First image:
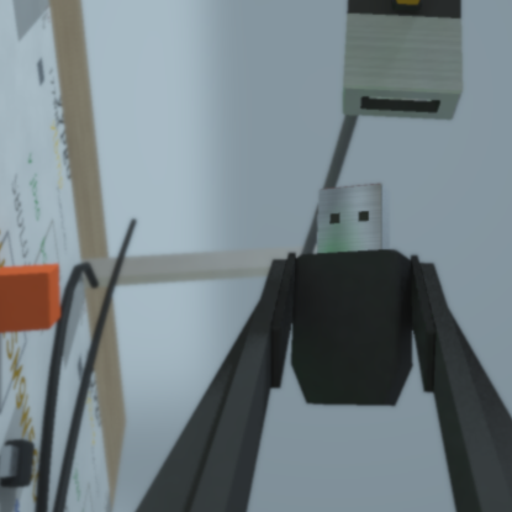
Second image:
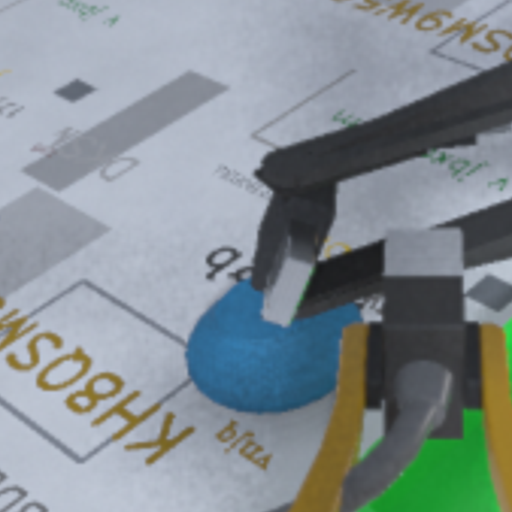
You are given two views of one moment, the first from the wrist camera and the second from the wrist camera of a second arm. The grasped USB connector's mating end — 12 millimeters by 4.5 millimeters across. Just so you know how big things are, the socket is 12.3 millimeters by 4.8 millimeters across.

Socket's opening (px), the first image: (399, 104)
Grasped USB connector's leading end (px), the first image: (354, 189)
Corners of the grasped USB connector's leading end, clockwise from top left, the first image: (318, 188), (382, 182), (390, 189), (327, 195)
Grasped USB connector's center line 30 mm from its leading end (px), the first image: (351, 367)
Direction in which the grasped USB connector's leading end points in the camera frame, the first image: [0.03, -0.91, 0.40]
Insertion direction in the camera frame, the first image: [0.05, -0.90, 0.43]
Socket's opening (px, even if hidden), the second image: (423, 282)
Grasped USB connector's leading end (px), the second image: (287, 293)
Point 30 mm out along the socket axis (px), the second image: (423, 187)
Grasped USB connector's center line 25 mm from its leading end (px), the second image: (296, 211)
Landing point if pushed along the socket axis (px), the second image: (283, 319)
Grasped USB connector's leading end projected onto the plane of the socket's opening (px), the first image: (356, 150)
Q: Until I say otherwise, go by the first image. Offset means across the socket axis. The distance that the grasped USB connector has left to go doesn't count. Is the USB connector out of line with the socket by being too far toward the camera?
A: No
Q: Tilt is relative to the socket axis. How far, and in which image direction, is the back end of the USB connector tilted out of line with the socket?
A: 2° to the right
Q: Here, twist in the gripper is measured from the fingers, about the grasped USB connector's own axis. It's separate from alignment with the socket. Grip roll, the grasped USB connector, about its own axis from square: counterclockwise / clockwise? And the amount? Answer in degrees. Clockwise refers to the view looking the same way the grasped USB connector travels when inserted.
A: Counterclockwise, 21°
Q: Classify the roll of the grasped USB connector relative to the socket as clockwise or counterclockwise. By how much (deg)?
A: Counterclockwise, 22°
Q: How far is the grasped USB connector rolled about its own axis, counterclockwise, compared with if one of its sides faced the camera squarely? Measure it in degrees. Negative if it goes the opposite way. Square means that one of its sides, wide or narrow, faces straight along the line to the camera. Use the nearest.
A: 21
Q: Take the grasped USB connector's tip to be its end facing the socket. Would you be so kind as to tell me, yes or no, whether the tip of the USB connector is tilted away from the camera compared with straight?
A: No
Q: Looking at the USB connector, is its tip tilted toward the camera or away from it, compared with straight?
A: toward
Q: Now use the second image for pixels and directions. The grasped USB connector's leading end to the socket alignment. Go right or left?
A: Right
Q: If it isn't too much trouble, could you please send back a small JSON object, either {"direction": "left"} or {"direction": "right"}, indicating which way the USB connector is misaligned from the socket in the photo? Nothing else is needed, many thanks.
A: {"direction": "left"}
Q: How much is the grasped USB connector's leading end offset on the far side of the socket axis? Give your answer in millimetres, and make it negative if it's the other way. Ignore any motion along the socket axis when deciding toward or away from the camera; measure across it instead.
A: 8.4
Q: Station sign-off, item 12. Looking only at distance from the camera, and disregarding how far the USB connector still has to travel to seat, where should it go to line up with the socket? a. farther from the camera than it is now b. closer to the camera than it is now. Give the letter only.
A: b
